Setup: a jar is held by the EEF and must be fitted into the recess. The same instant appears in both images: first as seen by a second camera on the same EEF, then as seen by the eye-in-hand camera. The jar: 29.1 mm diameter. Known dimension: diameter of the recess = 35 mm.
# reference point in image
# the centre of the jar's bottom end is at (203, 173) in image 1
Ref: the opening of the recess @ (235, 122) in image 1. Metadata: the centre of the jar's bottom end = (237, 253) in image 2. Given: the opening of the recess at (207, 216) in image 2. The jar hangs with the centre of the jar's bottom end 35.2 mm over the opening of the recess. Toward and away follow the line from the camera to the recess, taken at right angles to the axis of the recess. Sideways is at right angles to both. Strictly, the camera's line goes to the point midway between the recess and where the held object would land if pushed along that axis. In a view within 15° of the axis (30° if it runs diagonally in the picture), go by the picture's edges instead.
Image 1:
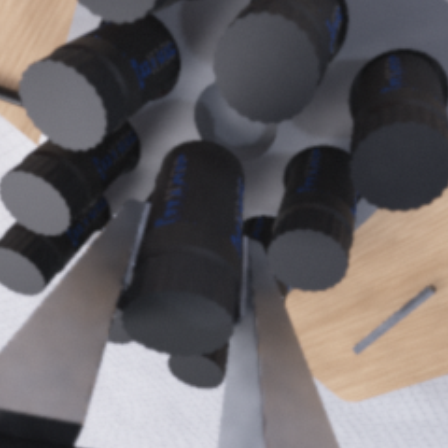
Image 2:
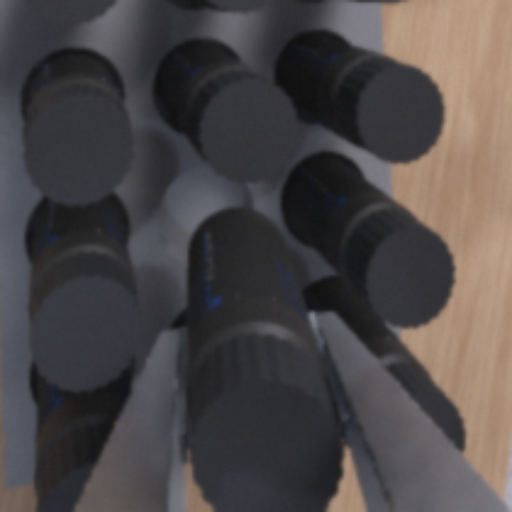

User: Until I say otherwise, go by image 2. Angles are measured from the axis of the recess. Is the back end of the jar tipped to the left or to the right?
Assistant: left
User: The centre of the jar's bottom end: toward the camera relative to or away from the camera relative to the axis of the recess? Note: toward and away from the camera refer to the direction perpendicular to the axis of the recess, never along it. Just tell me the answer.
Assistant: Toward
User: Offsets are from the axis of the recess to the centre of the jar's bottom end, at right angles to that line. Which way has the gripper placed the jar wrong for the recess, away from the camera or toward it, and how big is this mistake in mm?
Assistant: Toward the camera, 3.9 mm.
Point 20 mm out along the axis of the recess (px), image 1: (221, 144)
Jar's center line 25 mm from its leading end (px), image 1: (195, 220)
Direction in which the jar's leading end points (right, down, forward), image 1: [0.00, -0.70, 0.72]
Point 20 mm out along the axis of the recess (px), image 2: (223, 243)
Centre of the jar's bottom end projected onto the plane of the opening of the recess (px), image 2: (206, 203)
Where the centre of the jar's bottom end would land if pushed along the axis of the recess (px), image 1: (230, 130)
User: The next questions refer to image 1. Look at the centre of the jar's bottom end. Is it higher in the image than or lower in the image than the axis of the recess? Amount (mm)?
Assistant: Lower, 3.8 mm
